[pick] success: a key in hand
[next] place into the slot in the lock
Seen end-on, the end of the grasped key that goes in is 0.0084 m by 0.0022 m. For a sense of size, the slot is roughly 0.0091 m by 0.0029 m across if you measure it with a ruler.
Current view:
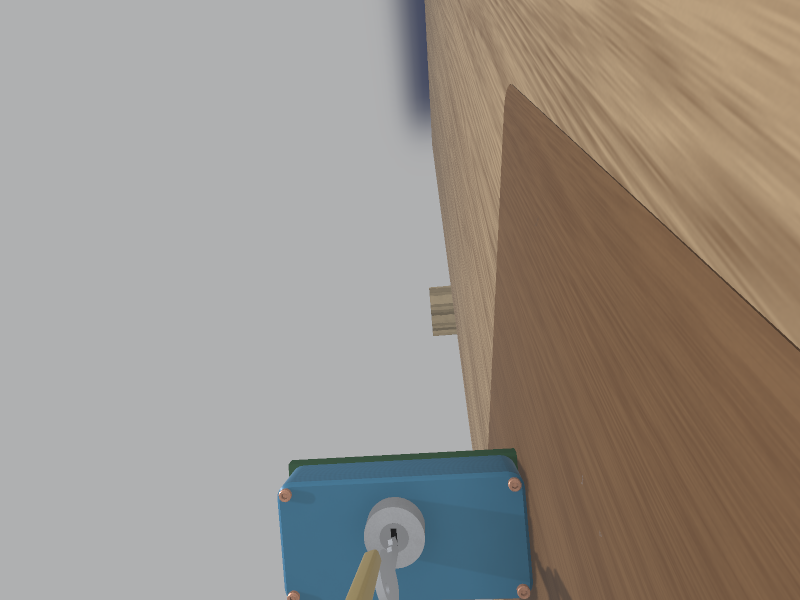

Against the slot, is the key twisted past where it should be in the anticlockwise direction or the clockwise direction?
anticlockwise

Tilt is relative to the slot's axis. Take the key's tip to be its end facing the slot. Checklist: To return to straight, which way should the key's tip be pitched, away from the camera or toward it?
The tip should be pitched 2° toward the camera.

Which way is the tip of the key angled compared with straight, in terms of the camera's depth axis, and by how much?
Away from the camera, 2°

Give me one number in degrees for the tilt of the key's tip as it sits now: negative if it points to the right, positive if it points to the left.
-2°

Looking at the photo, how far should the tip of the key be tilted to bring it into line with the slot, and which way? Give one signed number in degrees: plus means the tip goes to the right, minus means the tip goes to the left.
-2°

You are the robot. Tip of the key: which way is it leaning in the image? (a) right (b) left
a
